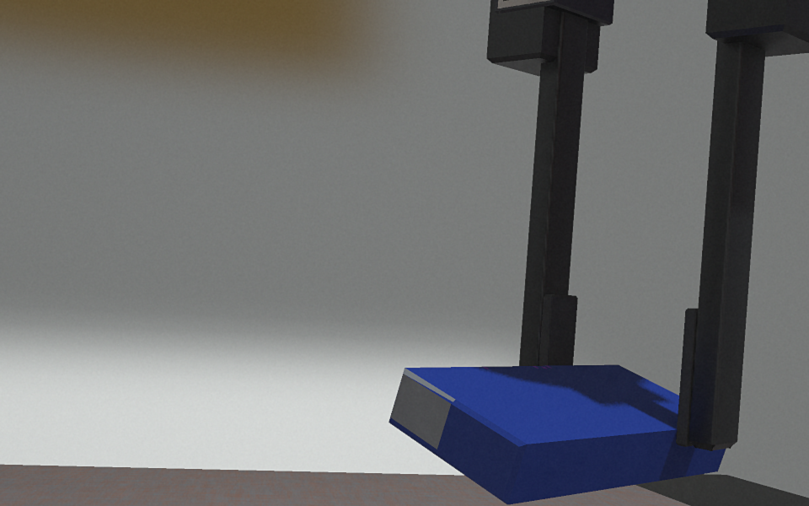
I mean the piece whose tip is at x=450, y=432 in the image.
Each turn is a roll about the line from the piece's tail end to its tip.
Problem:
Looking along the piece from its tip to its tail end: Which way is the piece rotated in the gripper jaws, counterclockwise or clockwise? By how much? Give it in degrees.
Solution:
clockwise, 16.2°

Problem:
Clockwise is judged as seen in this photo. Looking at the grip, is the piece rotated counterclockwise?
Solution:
no
